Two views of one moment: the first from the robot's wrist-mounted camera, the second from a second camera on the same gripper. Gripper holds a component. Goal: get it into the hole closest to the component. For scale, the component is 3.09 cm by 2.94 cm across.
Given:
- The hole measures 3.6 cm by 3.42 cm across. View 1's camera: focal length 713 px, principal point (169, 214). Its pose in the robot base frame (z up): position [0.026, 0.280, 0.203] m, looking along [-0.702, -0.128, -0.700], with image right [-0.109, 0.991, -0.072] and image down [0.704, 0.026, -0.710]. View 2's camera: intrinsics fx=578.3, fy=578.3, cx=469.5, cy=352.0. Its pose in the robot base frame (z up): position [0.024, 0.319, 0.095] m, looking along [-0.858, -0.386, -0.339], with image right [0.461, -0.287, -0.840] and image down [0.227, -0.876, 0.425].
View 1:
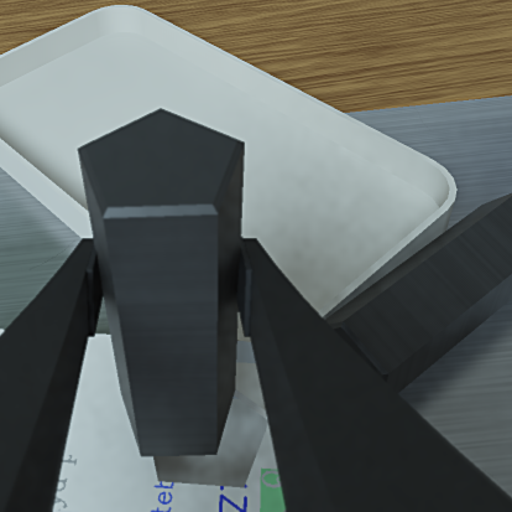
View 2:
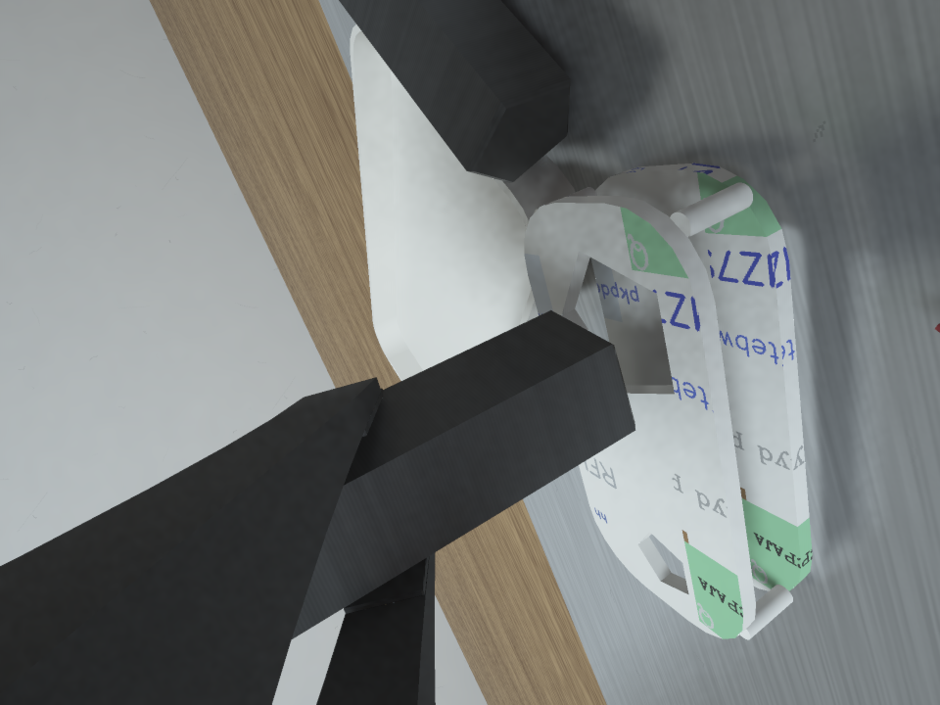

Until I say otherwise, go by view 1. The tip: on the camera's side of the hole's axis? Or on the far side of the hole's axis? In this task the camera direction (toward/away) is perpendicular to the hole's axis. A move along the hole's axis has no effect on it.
Far side

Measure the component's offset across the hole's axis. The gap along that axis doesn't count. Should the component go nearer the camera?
Yes

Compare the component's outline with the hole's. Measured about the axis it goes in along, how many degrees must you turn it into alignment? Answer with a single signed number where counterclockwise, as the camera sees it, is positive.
-6.4 degrees

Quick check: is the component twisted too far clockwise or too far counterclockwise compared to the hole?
counterclockwise

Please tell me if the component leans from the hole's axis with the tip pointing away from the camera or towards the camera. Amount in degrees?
Away, 0.9°

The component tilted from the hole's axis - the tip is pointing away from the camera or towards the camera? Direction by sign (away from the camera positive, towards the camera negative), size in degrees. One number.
0.9
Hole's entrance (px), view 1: (205, 430)
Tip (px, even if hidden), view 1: (178, 410)
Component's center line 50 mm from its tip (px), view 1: (169, 293)
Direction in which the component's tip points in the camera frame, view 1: [0.04, 0.70, 0.71]
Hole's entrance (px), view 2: (613, 330)
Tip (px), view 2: (587, 375)
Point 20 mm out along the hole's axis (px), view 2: (540, 370)
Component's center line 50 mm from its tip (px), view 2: (381, 486)
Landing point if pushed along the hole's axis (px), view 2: (618, 357)
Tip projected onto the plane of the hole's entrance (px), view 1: (180, 427)
